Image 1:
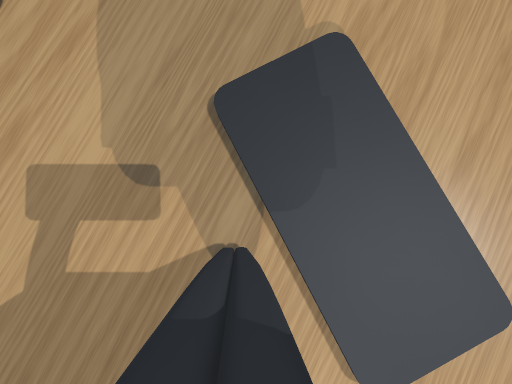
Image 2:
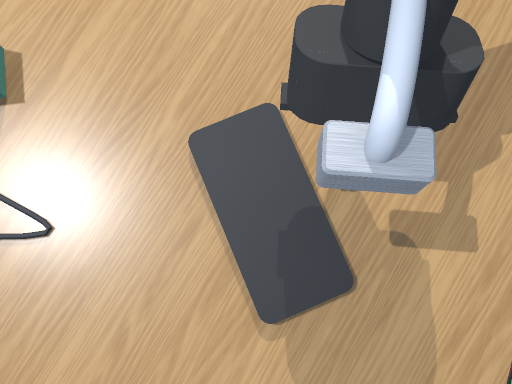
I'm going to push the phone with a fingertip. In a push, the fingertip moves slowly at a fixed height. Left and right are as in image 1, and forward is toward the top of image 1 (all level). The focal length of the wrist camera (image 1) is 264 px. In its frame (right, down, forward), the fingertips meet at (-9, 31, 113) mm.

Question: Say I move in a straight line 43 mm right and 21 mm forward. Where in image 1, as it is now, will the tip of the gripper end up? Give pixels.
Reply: (334, 214)

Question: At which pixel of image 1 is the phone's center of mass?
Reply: (352, 201)

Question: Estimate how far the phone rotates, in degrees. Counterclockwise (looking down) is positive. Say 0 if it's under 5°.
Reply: 0

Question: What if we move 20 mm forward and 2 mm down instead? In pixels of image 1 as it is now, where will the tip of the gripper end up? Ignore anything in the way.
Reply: (236, 216)

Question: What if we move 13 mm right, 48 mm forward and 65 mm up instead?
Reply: (271, 72)
